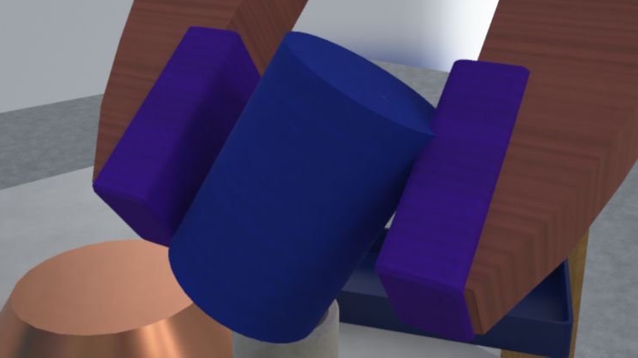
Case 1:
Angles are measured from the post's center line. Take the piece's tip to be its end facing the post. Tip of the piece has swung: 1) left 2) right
1

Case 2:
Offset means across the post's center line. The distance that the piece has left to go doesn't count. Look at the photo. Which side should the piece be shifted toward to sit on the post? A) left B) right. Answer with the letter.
B

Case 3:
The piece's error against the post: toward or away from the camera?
Toward

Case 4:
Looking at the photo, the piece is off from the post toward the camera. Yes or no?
Yes

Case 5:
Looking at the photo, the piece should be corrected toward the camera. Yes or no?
No
